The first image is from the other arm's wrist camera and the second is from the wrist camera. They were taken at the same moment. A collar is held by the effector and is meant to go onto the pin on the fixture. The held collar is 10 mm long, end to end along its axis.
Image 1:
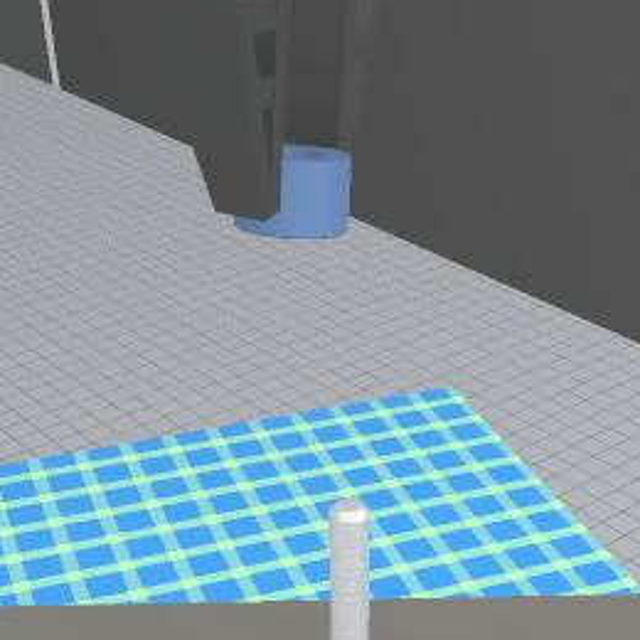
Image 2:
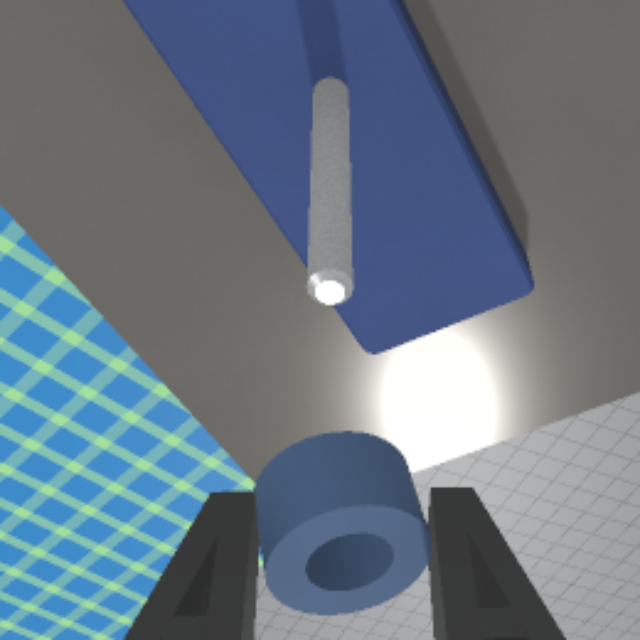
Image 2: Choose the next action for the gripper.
Swing the collar's rear end 10° to the left, pivoting on its leading end. Move the collar 9 mm away from the viewer. Then slide it straight on.

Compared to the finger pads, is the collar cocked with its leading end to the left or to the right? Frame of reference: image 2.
Left
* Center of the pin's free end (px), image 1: [349, 505]
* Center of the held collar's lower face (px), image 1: [290, 227]
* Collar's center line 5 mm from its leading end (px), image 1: [291, 190]
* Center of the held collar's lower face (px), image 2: [331, 486]
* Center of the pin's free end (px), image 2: [330, 292]
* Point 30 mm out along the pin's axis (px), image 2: [329, 449]
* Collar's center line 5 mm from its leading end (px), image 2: [340, 523]
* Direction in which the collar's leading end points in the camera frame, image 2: [-0.24, -0.65, 0.73]
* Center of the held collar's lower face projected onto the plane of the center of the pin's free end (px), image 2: [332, 239]
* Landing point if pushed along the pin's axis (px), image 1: [300, 491]

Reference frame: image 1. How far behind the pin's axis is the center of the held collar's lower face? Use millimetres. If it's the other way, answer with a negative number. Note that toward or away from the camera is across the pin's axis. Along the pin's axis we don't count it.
+5

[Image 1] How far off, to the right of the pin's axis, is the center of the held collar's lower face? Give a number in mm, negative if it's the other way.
-8
